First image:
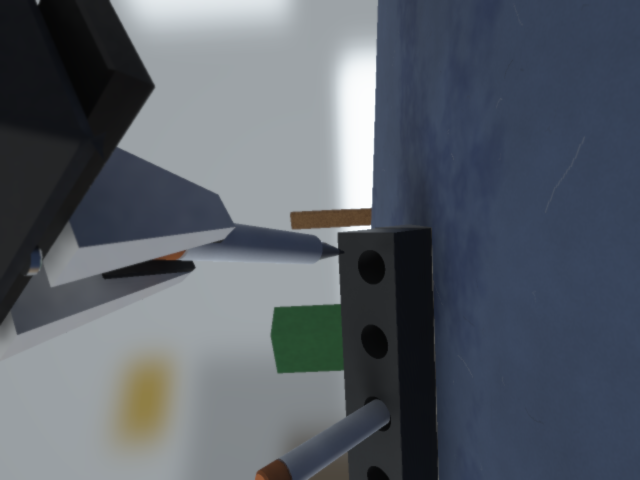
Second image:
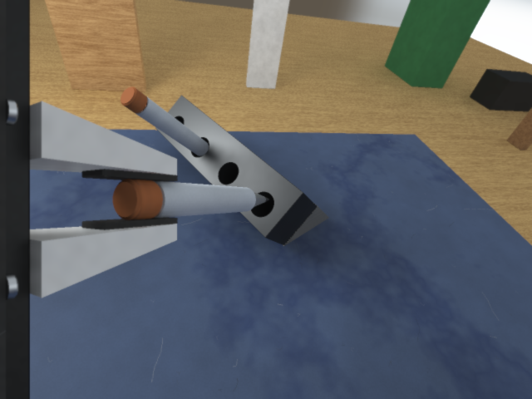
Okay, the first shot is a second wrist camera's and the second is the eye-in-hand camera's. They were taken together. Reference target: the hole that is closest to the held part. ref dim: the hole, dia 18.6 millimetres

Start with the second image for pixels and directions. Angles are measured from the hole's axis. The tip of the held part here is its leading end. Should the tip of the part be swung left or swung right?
It should be swung left.

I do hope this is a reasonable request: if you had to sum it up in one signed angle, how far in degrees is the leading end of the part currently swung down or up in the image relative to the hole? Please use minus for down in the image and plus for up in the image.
+16°

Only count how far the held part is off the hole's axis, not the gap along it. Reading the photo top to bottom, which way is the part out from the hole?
Toward the bottom

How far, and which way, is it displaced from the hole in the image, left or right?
10.8 mm right

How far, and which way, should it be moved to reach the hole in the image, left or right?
10.8 mm left
